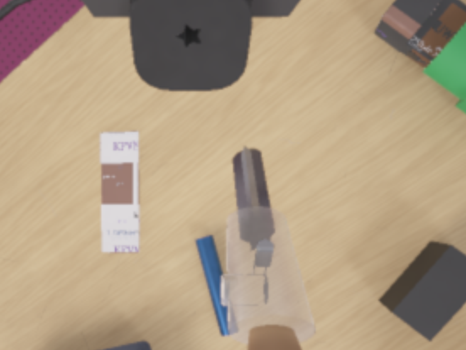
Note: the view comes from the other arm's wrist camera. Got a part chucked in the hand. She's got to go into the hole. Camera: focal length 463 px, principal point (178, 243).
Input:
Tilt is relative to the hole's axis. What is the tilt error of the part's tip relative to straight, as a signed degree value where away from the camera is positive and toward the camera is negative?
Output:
+16°
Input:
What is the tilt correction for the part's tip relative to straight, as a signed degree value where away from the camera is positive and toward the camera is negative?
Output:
-16°
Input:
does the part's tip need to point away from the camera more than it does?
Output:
no
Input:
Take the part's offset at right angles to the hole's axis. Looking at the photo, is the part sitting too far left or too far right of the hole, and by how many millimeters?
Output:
Too far right, 8 mm
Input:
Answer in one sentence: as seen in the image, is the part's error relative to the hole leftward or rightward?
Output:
Its error is rightward.
